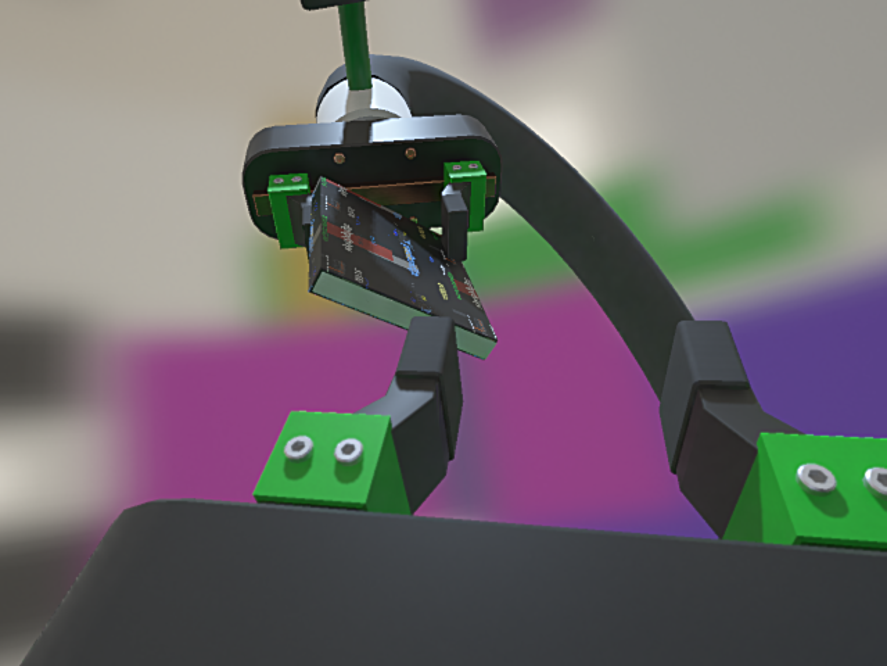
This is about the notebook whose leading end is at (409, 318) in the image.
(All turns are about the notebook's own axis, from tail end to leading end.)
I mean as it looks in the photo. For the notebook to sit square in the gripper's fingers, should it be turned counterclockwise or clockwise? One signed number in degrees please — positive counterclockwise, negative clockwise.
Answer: 31.6
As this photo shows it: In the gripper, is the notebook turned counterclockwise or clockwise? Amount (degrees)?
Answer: Clockwise, 31.6°
